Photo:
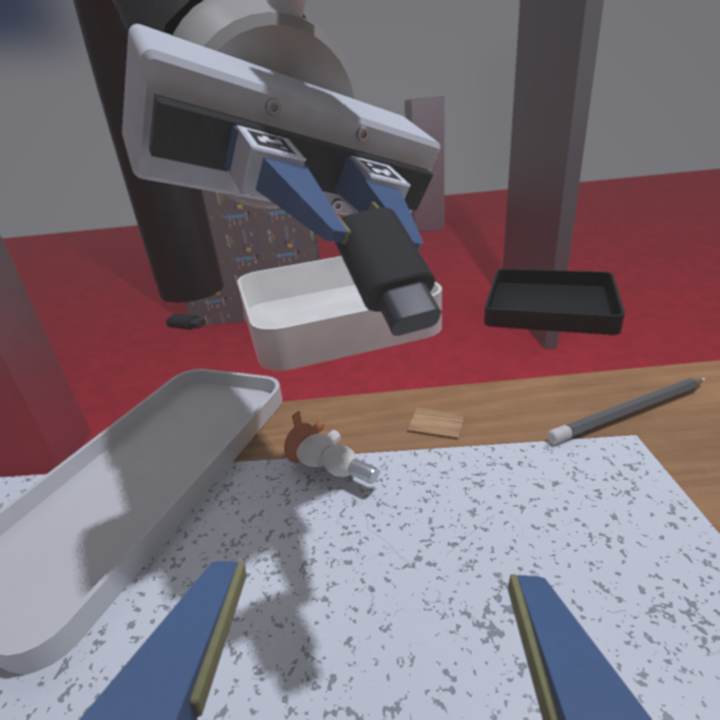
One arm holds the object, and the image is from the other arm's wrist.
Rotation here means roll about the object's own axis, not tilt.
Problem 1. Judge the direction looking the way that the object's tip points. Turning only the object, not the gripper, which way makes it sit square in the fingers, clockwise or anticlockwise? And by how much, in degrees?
Anticlockwise, 25°
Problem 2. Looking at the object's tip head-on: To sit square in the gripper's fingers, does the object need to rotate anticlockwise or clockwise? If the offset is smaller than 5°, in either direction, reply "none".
Clockwise
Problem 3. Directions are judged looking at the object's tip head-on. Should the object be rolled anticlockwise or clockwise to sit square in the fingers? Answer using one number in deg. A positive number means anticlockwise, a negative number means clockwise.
-25
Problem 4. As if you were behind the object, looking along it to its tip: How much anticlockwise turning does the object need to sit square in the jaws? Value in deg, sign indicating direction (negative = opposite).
25
